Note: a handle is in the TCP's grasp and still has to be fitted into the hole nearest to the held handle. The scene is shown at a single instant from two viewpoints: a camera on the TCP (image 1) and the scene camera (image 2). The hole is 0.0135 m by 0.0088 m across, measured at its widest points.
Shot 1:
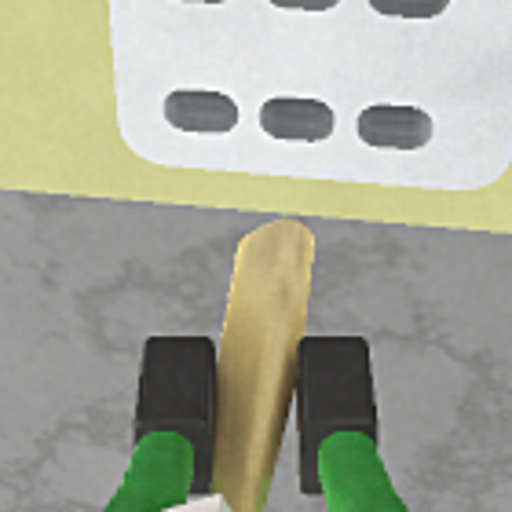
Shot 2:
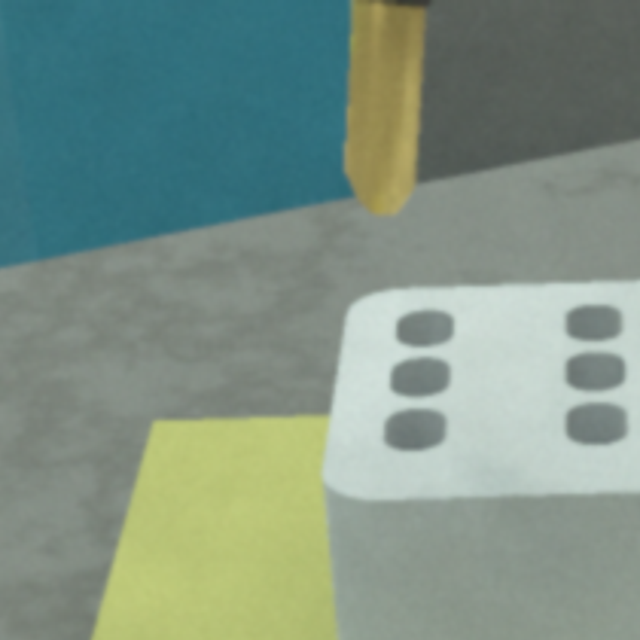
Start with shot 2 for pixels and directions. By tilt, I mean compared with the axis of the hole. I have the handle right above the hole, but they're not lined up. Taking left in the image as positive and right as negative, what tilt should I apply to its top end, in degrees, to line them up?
7°
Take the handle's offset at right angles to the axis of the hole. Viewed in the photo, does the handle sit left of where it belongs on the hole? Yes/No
Yes
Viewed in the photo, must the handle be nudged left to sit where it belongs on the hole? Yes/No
No
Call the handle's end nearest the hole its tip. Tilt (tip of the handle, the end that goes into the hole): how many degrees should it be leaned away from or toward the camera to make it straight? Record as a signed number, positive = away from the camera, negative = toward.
-3°
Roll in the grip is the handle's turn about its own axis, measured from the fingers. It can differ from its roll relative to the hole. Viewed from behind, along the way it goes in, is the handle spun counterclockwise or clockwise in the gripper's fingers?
counterclockwise
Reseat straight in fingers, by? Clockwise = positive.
+26°
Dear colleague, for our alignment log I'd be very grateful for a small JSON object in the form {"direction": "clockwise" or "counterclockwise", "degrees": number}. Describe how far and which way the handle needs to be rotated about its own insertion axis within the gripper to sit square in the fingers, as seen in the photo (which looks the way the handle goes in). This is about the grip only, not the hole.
{"direction": "clockwise", "degrees": 26}
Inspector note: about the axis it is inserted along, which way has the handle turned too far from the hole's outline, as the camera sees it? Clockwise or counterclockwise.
counterclockwise
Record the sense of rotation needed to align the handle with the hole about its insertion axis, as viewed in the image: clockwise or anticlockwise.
clockwise
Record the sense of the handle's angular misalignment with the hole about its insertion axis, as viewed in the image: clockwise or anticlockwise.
anticlockwise
